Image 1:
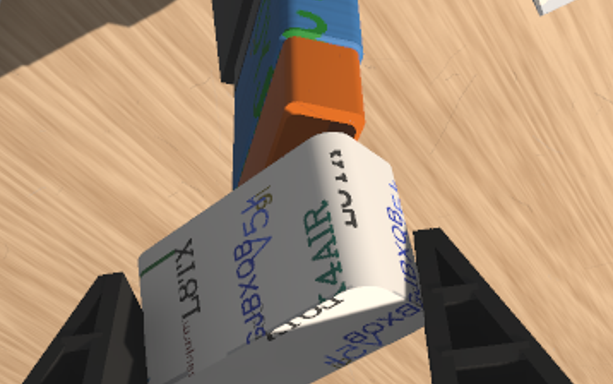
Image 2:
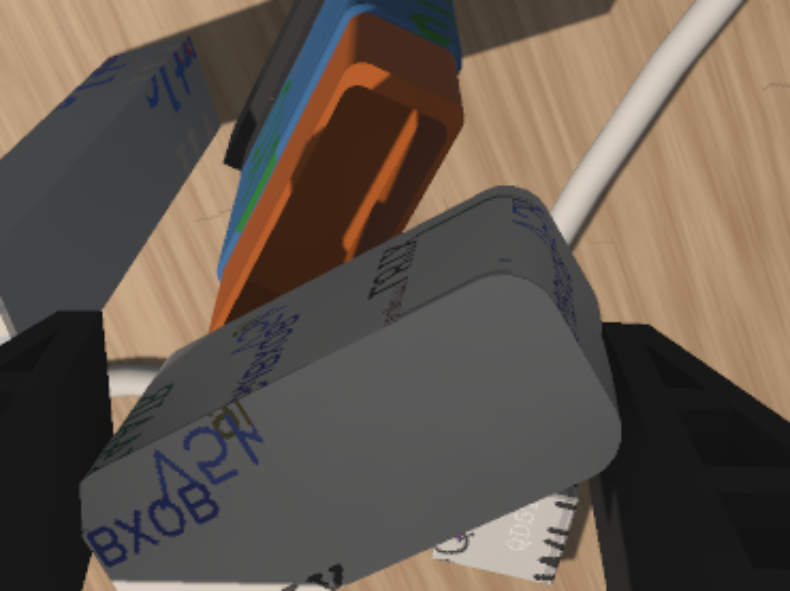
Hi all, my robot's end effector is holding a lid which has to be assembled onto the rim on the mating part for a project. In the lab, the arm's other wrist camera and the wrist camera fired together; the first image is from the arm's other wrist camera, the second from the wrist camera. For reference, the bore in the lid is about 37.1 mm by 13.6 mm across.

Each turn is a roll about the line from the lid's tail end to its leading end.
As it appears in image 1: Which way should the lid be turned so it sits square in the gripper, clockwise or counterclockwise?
Clockwise
